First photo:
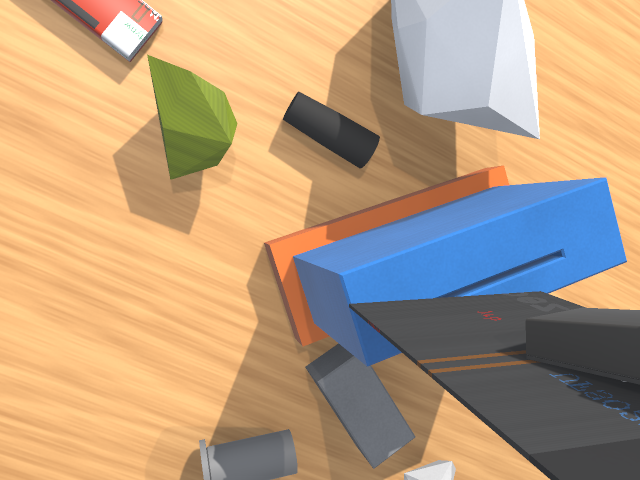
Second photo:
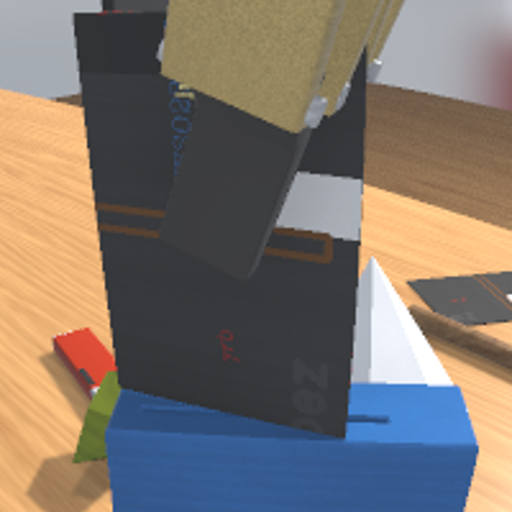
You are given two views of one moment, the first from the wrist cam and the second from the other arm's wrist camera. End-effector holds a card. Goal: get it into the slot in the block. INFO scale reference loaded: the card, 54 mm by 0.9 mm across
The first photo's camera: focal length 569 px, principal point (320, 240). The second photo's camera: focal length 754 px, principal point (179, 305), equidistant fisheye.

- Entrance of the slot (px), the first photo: (476, 287)
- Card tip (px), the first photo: (448, 298)
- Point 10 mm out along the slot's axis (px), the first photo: (496, 292)
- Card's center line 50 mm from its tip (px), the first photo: (581, 366)
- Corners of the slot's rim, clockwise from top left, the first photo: (382, 320), (560, 251), (562, 257), (384, 326)
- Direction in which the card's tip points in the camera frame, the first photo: [-0.24, -0.14, 0.96]
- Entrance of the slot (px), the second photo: (264, 414)
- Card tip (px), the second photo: (227, 412)
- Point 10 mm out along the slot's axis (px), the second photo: (265, 376)
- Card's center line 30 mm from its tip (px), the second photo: (222, 296)
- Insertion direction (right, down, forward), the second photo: [0.03, 0.89, 0.45]
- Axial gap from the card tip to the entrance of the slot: 0.2 mm
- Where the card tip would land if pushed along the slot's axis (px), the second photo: (227, 413)
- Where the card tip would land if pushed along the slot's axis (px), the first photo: (448, 298)
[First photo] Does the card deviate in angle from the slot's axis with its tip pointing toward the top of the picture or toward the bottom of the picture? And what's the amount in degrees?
Up, 5 degrees
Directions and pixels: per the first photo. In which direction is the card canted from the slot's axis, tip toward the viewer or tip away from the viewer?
Toward
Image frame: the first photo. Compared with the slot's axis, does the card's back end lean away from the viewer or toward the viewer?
Away
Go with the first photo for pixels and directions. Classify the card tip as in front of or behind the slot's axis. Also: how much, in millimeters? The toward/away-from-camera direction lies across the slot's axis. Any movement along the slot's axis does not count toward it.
In front, 6.8 mm
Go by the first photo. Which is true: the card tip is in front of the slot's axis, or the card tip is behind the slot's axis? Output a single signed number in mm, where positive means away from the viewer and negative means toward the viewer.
-6.8
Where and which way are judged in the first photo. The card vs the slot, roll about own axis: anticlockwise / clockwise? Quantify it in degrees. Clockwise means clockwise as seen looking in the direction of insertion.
Clockwise, 16 degrees
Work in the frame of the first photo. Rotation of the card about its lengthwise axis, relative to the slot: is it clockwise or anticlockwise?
Clockwise
